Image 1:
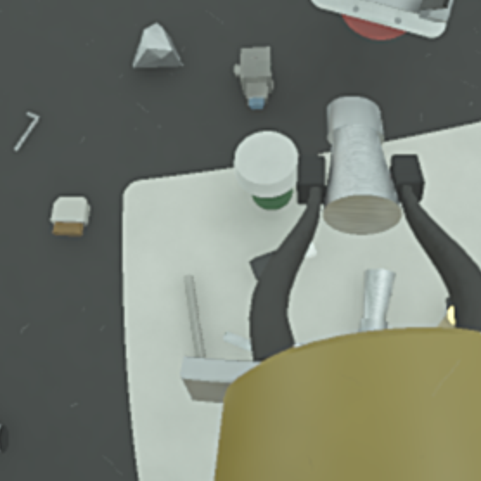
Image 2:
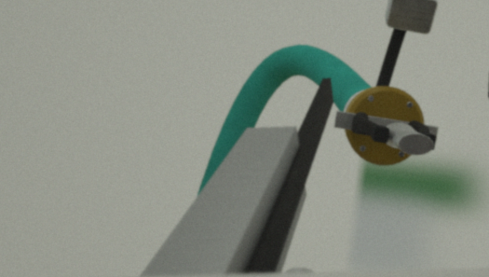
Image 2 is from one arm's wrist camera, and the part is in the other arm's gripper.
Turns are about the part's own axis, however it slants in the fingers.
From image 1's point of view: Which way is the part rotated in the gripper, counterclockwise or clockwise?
Clockwise
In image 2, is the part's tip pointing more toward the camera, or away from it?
Toward
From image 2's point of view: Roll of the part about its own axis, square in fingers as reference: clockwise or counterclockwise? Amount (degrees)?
Counterclockwise, 4.9 degrees
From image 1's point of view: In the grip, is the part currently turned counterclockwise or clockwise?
Clockwise
